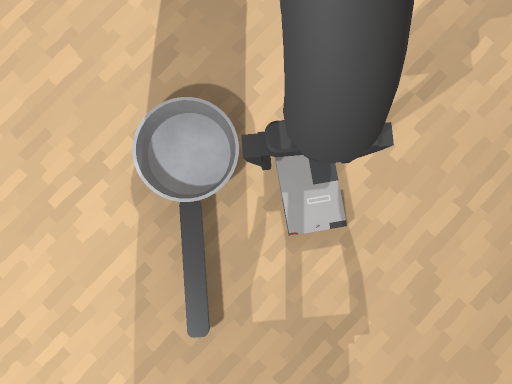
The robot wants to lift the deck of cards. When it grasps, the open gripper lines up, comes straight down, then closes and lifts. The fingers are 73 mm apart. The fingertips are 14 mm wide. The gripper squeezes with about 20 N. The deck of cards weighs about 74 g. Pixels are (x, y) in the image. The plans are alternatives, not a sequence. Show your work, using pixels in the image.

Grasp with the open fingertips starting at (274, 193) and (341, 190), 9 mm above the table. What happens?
Way in: clear.
The fingers overlap it by 8 mm from their tips.
Width at the pads: 63 mm
Once gripped, the pads press on it about 5° from head-on.
Weight: about 74 g
Center of mass: (310, 191), 1 mm horizontally from the middle of where it's gripped
The pads can hold that.
Answer: It's held firmly, and lifts cleanly.

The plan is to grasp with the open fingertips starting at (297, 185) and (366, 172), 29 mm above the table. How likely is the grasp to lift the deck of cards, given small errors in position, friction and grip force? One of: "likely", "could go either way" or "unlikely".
Way in: clear.
Between the pads: nothing. They close 12 mm short of it.
Answer: unlikely

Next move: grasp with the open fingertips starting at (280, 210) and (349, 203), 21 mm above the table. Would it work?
Way in: clear.
Between the pads: nothing. They close 4 mm short of it.
Answer: No

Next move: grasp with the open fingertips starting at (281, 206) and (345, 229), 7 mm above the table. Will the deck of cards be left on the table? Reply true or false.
Way in: a finger hits the deck of cards at (284, 199).
Answer: true

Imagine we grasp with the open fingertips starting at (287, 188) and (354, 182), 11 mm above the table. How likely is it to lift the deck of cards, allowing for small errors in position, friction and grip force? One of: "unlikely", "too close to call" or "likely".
Way in: a finger hits the deck of cards at (288, 194).
Answer: unlikely
